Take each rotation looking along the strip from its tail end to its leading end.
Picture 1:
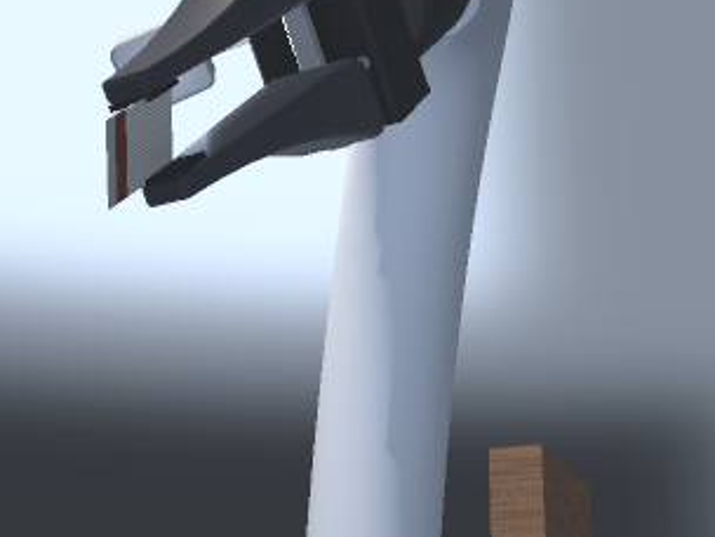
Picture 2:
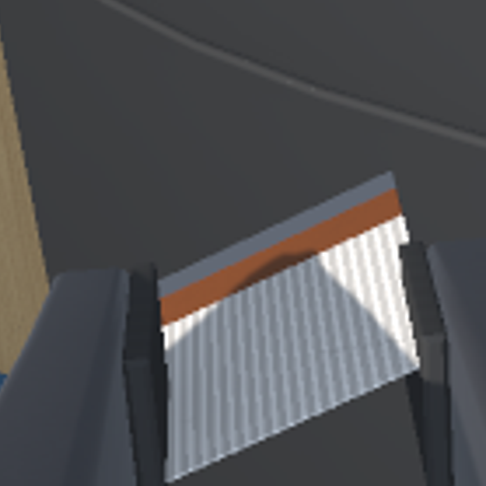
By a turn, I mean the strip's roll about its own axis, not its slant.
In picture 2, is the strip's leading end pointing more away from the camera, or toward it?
Away
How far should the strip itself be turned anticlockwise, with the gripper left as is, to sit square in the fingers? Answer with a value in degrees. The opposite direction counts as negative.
-22.6
